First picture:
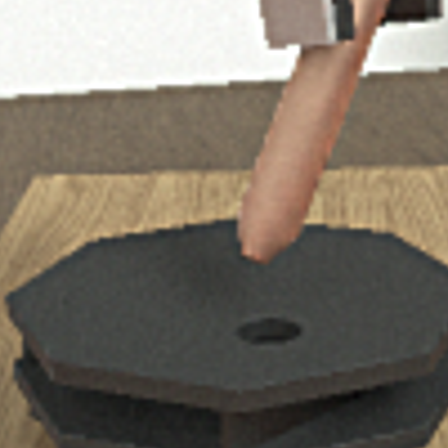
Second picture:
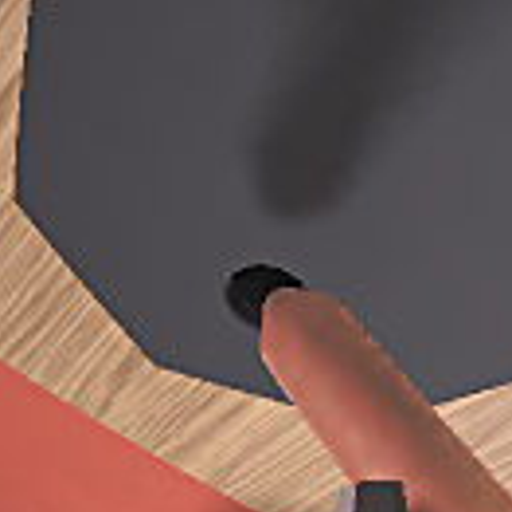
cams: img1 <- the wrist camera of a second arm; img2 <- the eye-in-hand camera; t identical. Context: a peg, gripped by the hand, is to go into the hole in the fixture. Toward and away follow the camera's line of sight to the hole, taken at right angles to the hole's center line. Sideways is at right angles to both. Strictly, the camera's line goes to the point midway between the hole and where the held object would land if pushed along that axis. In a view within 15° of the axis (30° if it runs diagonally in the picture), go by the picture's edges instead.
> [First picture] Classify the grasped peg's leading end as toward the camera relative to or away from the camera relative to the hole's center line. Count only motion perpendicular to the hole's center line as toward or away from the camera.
away
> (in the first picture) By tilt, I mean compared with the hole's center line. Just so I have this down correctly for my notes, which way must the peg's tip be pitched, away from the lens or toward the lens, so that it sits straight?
Away
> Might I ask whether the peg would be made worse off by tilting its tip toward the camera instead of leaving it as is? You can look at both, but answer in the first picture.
Yes
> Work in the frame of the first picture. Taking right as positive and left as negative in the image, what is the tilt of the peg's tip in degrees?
-21.6°
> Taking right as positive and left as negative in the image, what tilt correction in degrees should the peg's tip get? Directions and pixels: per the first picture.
21.6°
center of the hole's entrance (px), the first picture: (268, 329)
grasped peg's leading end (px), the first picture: (254, 260)
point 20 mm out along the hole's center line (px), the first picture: (267, 254)
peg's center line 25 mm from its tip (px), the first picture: (289, 169)
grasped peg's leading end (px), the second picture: (281, 303)
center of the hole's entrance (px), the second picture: (267, 299)
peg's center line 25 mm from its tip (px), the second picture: (343, 385)
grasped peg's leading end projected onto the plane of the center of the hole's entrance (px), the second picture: (293, 254)
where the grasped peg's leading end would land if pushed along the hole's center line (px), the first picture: (255, 309)
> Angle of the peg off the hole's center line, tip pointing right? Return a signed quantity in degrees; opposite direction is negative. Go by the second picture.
-31.1
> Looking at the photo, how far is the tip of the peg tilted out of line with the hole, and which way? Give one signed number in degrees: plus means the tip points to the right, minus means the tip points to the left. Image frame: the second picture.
-31.1°
